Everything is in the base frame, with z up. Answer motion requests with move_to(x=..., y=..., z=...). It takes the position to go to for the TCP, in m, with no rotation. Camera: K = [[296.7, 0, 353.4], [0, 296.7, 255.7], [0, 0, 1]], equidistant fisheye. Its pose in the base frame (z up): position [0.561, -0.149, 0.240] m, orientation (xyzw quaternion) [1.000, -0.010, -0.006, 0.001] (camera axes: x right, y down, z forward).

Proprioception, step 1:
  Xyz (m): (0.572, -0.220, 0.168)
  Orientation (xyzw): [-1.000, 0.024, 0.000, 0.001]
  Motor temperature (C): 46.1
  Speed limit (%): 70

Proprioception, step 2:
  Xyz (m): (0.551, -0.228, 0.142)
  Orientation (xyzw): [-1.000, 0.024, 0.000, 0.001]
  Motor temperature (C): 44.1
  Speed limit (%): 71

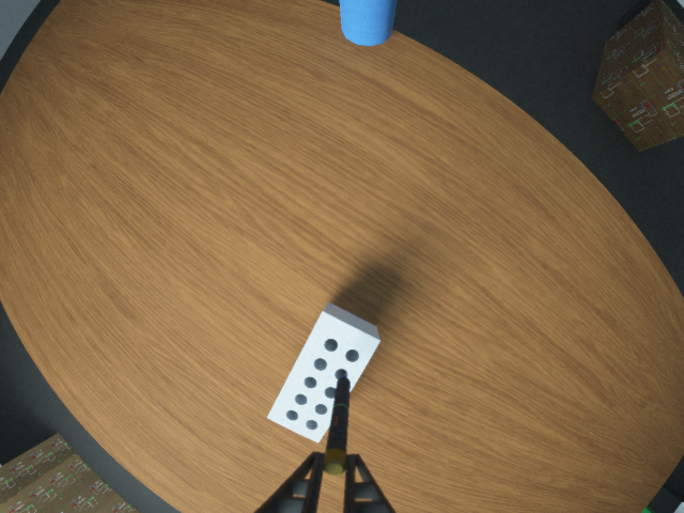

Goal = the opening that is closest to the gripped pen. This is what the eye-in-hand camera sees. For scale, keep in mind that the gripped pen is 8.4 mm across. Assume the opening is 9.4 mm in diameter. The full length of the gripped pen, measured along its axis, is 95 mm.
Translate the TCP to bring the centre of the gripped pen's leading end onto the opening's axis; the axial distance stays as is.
move_to(x=0.548, y=-0.232, z=0.142)

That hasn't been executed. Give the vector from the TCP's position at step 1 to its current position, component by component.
(-0.021, -0.008, -0.026)
